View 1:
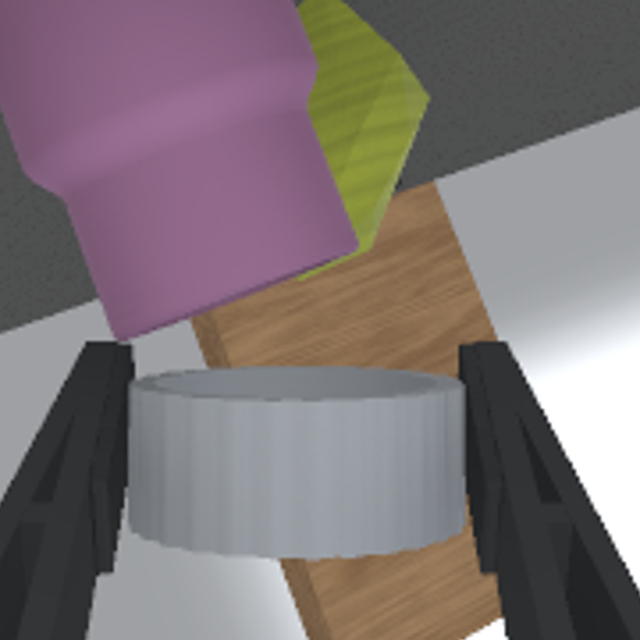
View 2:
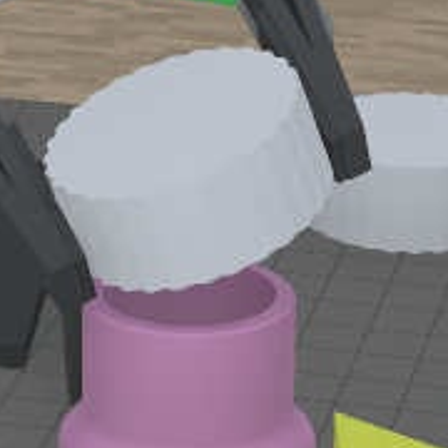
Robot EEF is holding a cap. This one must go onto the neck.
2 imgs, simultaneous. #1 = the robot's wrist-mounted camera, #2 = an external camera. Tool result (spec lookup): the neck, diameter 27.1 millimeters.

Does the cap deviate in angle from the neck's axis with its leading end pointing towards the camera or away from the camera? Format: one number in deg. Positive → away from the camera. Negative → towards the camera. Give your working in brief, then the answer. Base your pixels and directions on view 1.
If it were straight, the cap would be seen about 92° from end-on
It's seen about 96° from end-on
Its back end leans 96 - 92 = 4° away from the camera, so its leading end points towards the camera
Answer: -4

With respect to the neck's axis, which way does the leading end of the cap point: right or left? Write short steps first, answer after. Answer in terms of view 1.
Leading end at (296, 381)
10 mm back along its center line: (296, 481)
If it were straight, that would be at (332, 475)
The difference has a component of 35.6 px left
At about 9.92 px/mm, that's 35.6 / 9.92 = 3.6 mm
Its back end leans asin(3.6 / 10) = 21° that way, so its leading end points right
Answer: Right

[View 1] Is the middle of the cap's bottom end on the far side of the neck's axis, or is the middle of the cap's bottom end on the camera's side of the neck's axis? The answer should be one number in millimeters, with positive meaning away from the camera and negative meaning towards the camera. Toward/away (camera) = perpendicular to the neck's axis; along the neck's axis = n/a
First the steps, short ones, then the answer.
View 1: leading end at (296, 381), neck at (239, 296)
View 2: leading end at (206, 212), neck at (189, 292)
Let g be the gap along the axis, d the offset away from view 1's camera, and s the offset to the right in view 1
s ≈ 2.4 mm
In view 1 it looks 10.2 mm out along the axis: 1.0 g + 0.03 d = 10.2
In view 2 it looks 10.0 mm out along the axis: 0.92 g - 0.37 d + 0.1 s = 10.0
Solving: g = 10.2 mm, d = -0.9 mm
Answer: -0.9

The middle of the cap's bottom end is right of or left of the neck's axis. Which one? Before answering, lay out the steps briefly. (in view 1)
Leading end at (296, 381), neck at (239, 296)
Gap along the axis ≈ 10.2 mm
Pushed straight on, it lands at (260, 287)
Its miss has a component of 22.9 px right
Scale that way ≈ 9.69 px/mm
Offset = 22.9 / 9.69 = 2.4 mm
Answer: Right
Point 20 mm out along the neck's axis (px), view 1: (309, 481)
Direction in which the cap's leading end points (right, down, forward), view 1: [0.00, -0.99, 0.10]
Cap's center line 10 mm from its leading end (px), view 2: (180, 146)
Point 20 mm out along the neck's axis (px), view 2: (191, 143)
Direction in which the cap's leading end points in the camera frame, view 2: [0.32, 0.87, 0.39]
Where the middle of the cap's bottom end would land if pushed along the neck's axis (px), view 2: (204, 287)

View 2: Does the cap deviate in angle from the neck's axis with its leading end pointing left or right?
Right

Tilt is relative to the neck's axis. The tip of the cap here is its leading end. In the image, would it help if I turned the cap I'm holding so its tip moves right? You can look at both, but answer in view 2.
No
